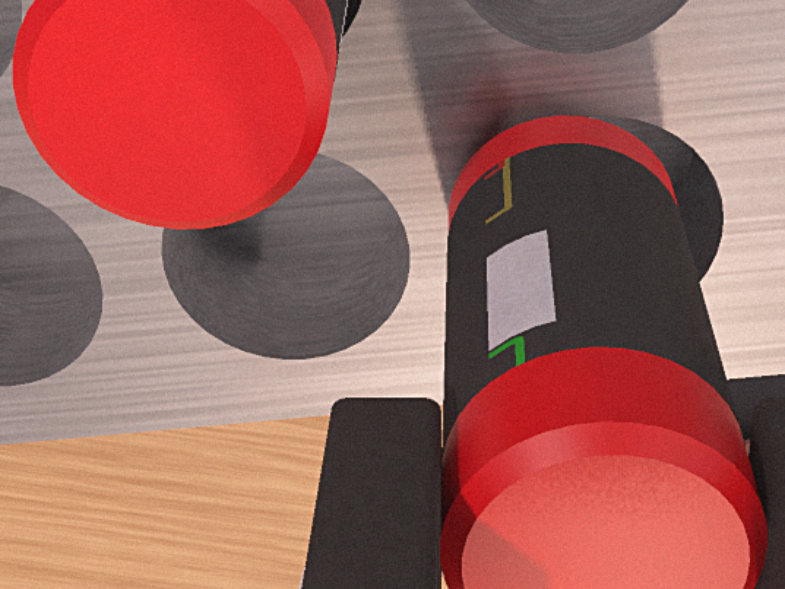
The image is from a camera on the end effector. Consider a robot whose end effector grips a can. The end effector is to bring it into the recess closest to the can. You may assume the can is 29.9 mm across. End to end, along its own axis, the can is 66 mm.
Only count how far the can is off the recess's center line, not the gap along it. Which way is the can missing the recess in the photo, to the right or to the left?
It's missing it to the left.

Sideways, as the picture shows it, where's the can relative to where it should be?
Too far left

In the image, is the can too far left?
Yes

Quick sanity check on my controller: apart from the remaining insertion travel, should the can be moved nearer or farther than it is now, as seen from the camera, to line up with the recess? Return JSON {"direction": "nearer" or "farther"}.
{"direction": "farther"}

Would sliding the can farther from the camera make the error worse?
No

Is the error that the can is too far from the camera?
No
